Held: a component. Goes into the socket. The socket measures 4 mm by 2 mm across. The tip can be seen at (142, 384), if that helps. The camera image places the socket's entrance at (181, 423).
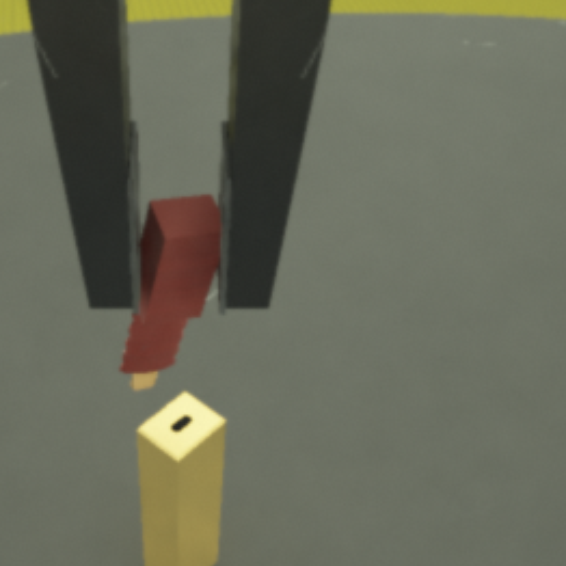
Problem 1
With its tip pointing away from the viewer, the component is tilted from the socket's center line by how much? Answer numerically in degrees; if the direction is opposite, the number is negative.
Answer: 8.2
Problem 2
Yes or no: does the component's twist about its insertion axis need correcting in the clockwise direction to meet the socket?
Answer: No
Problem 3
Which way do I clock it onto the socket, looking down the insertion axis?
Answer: Counterclockwise
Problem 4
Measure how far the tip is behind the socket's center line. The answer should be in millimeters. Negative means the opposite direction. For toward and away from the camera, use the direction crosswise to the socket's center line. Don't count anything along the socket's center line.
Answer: 1.4
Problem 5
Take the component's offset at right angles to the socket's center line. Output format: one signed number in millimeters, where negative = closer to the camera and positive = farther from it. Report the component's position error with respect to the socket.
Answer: 1.4
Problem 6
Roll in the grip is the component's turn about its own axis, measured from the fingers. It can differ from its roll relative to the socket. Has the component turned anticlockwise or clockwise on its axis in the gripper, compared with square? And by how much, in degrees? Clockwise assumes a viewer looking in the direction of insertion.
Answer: Can't tell exactly from this view: somewhere between 0.0° and 28.0° anticlockwise. I'd look again from closer, or from another side.
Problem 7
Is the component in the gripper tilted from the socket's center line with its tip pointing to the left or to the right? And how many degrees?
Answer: left, 10.4°
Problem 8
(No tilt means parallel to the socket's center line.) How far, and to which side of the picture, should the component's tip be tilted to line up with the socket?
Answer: 10.4° to the right
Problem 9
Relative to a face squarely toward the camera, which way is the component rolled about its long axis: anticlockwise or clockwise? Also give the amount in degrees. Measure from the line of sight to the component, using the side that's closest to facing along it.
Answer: Hard to tell from this view: probably between 9.0° anticlockwise and 37.0° anticlockwise. A closer look or another angle would help.
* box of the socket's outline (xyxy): [170, 414, 192, 432]
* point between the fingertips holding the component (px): (179, 282)
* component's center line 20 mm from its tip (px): (166, 297)
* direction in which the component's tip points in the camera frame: [-0.18, 0.47, 0.86]
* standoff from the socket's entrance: 7.3 mm
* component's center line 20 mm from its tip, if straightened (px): (137, 280)
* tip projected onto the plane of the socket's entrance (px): (143, 417)
